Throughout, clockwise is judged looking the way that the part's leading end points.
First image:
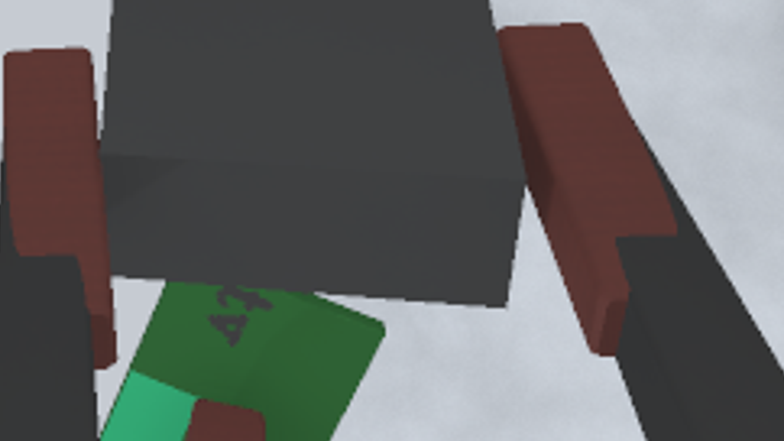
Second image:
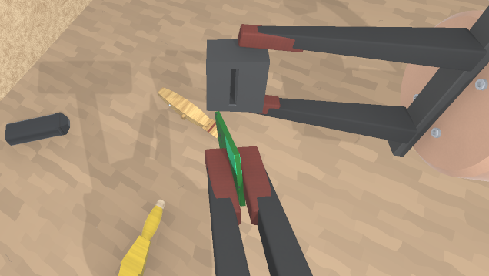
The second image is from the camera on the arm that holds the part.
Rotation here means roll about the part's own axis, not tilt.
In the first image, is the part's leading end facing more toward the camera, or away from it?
Toward

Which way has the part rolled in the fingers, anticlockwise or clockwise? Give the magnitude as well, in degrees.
Anticlockwise, 5°
